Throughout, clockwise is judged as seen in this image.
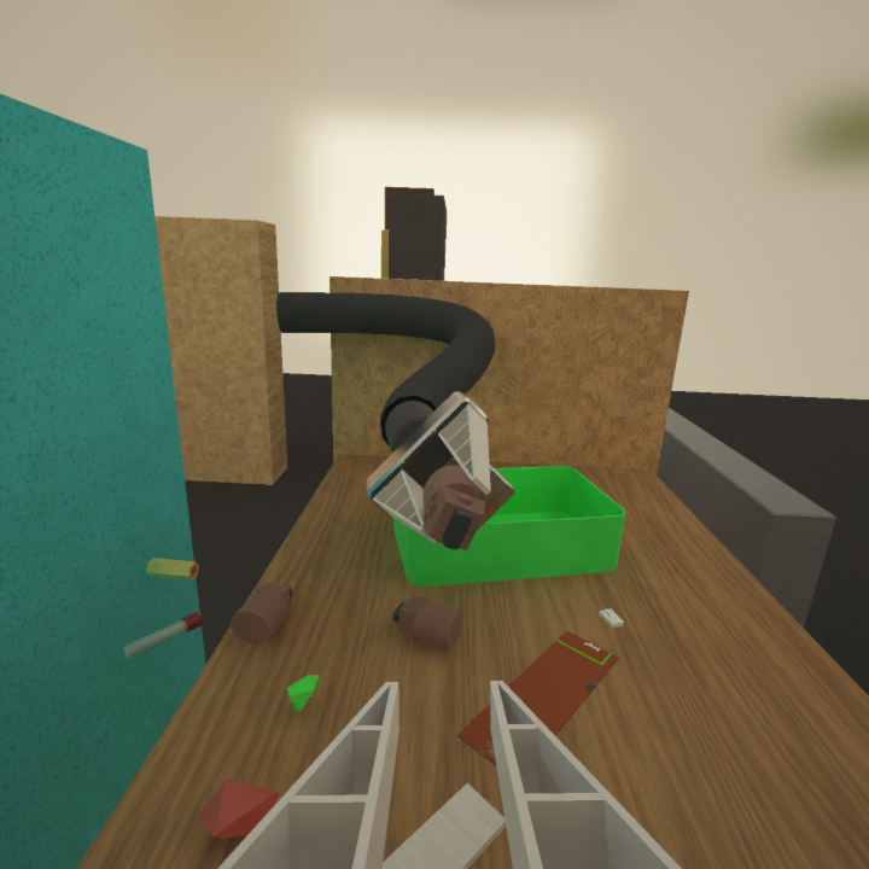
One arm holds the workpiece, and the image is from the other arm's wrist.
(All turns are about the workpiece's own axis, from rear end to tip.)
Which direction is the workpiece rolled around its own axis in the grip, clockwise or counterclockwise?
counterclockwise
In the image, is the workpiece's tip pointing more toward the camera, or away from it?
toward
